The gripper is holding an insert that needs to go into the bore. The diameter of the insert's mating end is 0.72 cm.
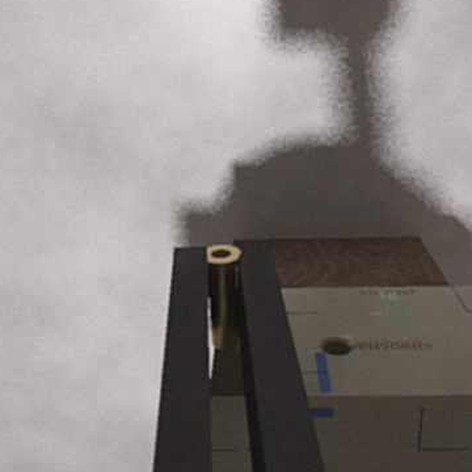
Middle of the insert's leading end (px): (225, 341)
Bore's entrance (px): (336, 346)
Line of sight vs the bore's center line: 58 degrees
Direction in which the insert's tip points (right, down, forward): [0.03, 0.91, 0.42]
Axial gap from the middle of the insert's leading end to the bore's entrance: 0.2 cm
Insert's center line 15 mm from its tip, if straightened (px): (223, 290)
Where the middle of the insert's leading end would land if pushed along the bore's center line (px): (225, 346)
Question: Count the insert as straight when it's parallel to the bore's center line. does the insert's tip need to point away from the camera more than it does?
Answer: no
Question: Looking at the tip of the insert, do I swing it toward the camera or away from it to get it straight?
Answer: Toward
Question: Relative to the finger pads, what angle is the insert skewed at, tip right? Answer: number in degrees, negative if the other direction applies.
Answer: 2
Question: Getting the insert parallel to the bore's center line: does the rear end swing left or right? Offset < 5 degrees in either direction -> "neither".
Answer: neither
